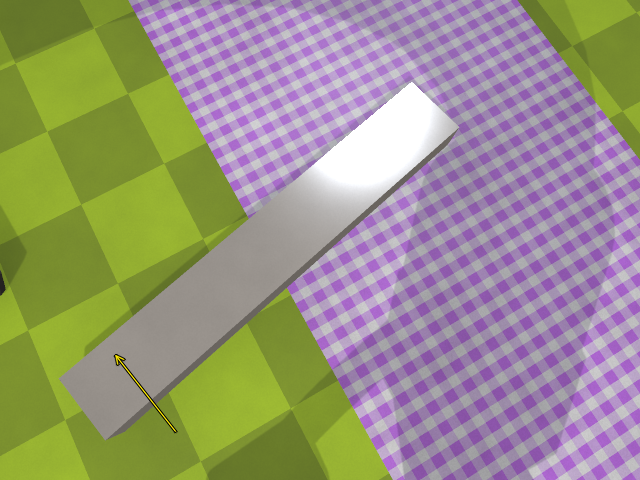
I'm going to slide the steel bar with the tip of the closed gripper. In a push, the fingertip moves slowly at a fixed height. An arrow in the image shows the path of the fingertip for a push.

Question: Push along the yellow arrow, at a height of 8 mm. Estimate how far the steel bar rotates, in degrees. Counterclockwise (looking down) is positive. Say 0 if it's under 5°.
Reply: -15
